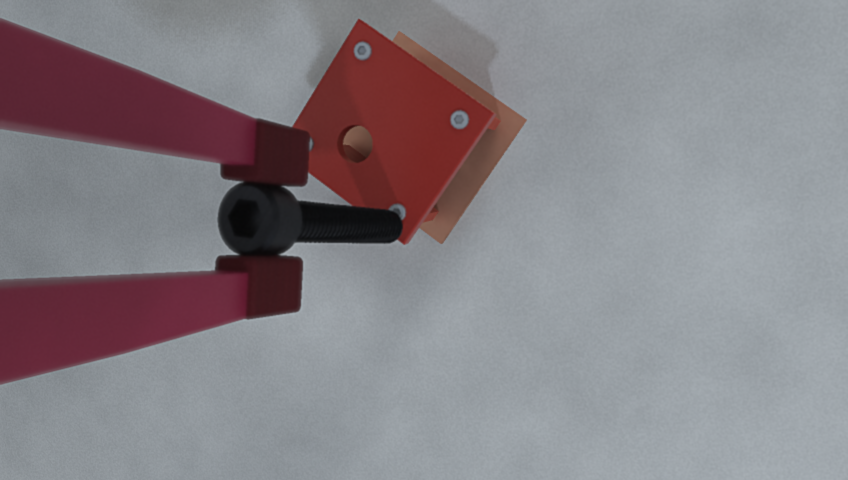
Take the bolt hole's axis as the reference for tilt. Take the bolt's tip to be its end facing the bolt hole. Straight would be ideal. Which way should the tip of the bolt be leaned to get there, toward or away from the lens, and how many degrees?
Away from the lens, 6.7°
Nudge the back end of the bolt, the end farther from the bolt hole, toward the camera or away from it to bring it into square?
Toward the camera
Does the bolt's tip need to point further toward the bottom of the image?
No
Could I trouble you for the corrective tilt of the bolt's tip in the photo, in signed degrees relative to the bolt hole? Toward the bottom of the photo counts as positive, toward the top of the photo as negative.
-5.9°
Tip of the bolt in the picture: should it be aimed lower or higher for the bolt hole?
higher
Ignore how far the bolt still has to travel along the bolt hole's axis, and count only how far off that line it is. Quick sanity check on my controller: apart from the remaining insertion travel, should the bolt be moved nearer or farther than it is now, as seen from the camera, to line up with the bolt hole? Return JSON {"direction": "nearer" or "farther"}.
{"direction": "farther"}
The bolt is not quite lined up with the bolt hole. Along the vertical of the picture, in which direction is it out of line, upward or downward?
Downward
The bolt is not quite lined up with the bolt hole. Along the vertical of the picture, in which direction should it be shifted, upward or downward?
Upward
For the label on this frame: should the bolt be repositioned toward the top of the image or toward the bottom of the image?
Top
